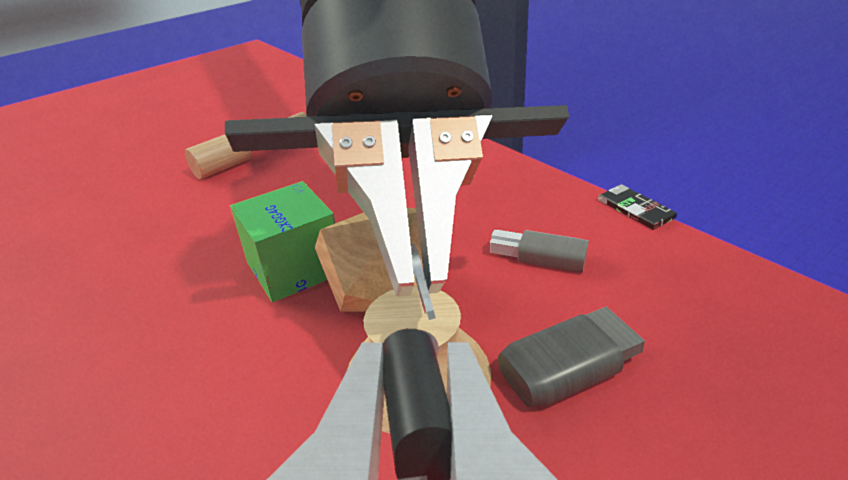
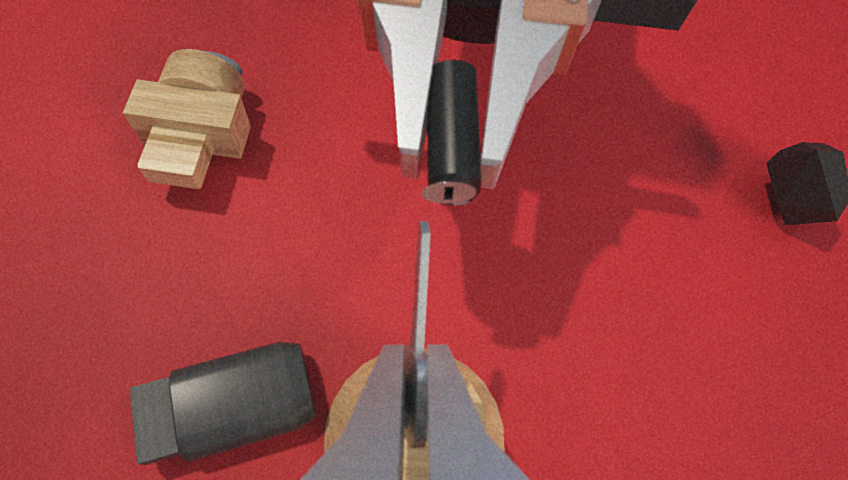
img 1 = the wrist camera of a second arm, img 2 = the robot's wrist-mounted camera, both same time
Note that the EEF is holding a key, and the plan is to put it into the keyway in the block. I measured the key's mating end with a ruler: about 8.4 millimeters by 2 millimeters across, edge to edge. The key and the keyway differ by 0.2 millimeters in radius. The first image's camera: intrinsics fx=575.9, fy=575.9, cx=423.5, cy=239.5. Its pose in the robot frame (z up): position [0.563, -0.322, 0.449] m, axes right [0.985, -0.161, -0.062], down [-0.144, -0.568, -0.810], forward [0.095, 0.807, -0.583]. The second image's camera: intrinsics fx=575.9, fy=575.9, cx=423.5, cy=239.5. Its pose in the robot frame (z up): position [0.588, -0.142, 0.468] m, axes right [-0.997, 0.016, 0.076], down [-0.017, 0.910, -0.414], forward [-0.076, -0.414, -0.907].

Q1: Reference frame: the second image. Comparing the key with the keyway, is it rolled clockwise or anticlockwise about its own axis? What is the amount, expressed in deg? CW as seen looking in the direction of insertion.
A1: clockwise, 12 degrees
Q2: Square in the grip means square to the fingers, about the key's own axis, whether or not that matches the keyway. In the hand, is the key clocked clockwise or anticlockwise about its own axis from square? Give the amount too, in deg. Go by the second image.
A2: clockwise, 11 degrees
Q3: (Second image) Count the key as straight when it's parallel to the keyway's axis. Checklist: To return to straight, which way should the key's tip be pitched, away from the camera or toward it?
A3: The tip should be pitched 19° away from the camera.
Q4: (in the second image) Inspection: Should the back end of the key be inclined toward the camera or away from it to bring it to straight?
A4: The back end should be inclined 19° toward the camera.
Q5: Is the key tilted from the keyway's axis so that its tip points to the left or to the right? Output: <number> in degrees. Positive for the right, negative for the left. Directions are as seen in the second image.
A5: 4
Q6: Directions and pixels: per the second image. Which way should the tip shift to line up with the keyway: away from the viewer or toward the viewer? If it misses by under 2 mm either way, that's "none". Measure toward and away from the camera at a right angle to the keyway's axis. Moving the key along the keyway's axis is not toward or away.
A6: away
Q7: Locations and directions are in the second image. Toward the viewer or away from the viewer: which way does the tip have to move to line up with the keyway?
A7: away
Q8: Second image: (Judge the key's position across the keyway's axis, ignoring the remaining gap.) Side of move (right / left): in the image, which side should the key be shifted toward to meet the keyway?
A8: Right
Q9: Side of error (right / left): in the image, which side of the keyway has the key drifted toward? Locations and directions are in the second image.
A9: Left
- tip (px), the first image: (431, 315)
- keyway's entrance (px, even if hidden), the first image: (412, 351)
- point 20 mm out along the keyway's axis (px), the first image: (402, 307)
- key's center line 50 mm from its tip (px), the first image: (418, 273)
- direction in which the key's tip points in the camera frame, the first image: [0.08, 0.17, -0.98]
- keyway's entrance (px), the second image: (448, 193)
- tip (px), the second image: (423, 221)
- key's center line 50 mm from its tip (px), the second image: (412, 420)
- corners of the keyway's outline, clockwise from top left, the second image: (444, 186), (454, 186), (452, 199), (443, 199)
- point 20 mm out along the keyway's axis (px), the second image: (450, 266)
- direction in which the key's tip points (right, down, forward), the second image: [0.06, -1.00, -0.01]
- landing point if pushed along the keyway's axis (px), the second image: (423, 186)
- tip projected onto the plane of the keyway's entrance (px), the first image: (437, 336)
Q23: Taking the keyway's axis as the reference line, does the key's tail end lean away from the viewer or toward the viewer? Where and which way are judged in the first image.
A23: away
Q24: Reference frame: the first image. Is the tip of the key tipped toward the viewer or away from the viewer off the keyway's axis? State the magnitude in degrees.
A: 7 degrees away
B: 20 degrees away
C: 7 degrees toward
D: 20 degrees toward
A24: D
